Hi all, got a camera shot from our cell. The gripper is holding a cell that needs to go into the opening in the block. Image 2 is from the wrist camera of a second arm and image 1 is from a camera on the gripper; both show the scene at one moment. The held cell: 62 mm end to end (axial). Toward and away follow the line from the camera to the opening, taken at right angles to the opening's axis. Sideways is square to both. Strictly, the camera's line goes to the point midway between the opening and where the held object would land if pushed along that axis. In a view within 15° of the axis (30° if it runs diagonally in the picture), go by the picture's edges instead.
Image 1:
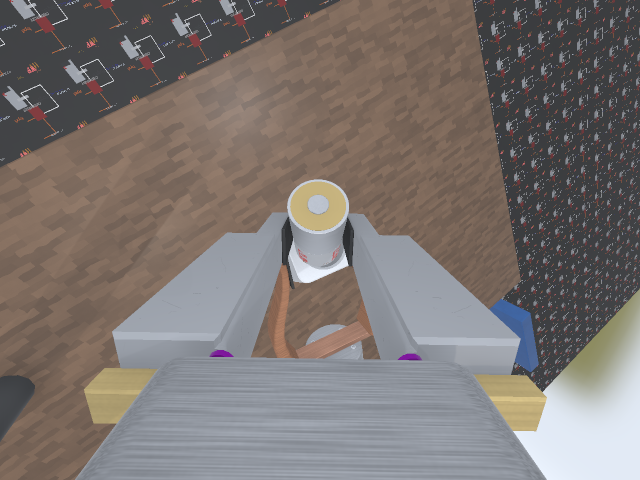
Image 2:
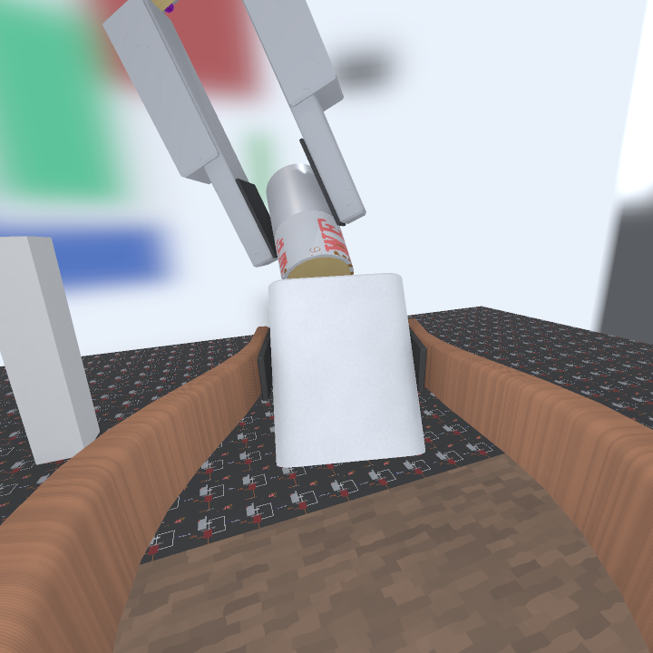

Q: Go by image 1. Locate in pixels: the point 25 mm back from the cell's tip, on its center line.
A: [317, 231]

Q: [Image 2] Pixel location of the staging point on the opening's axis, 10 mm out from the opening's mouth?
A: [332, 272]

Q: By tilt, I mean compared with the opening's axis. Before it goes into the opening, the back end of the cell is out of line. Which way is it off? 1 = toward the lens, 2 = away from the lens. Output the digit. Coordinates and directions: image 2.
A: 2

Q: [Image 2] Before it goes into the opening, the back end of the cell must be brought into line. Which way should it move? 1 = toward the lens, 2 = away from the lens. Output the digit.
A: 1

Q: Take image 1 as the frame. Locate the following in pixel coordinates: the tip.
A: [317, 244]

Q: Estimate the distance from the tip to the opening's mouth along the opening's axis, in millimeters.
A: 7

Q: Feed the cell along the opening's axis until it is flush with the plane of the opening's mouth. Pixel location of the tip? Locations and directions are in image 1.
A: [315, 245]

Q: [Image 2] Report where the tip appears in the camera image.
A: [318, 279]

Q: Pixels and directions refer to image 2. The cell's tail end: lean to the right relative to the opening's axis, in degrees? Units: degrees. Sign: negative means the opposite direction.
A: -8.0

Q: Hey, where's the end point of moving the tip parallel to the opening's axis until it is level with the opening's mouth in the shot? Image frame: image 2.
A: [319, 294]

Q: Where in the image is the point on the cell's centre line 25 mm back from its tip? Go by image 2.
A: [308, 239]

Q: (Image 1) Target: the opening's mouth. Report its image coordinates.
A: [323, 244]

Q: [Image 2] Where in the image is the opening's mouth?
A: [333, 293]

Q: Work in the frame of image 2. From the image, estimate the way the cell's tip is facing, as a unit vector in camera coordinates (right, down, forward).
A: [0.21, 0.86, -0.47]

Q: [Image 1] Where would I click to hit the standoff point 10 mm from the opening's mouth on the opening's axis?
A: [326, 242]
